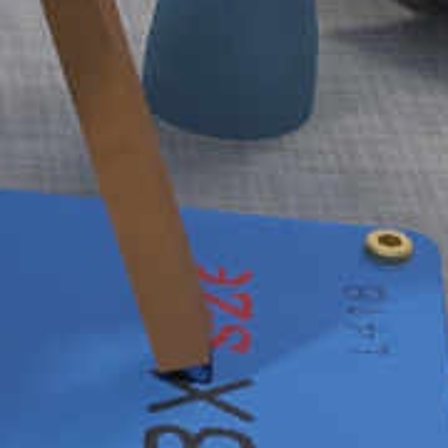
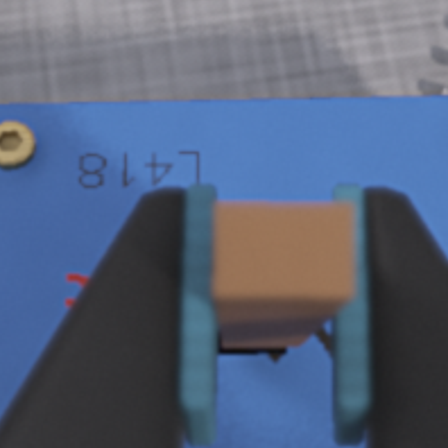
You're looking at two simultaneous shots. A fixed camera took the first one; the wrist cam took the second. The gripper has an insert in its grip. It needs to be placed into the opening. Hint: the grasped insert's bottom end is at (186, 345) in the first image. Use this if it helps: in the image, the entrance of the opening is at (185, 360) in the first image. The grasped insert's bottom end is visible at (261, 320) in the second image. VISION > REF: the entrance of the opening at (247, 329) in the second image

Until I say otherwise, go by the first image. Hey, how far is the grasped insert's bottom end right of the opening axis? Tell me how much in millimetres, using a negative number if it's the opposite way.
-0.1

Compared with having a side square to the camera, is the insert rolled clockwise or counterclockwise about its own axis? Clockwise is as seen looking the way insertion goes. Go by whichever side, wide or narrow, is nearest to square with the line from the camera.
clockwise

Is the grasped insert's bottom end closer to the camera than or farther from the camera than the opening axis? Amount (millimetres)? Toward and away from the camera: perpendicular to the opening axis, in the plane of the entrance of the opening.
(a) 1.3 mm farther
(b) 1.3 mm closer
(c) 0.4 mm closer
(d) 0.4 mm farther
b

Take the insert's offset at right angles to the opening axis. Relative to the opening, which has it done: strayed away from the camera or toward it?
toward

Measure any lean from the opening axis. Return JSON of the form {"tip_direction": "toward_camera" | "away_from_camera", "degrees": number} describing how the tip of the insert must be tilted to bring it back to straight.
{"tip_direction": "toward_camera", "degrees": 2}

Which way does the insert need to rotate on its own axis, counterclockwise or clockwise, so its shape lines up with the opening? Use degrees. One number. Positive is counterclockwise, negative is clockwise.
1
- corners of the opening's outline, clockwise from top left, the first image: (160, 336), (213, 341), (212, 385), (157, 379)
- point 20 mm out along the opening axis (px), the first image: (208, 174)
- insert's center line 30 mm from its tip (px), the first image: (99, 67)
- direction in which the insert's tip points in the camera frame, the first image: [0.25, 0.87, 0.42]
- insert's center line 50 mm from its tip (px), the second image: (274, 281)
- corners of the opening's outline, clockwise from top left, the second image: (208, 305), (285, 304), (287, 354), (208, 355)
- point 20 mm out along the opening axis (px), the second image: (244, 234)
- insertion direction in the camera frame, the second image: [0.00, 0.51, 0.86]
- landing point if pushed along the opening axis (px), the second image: (261, 331)
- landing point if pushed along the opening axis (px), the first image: (183, 368)
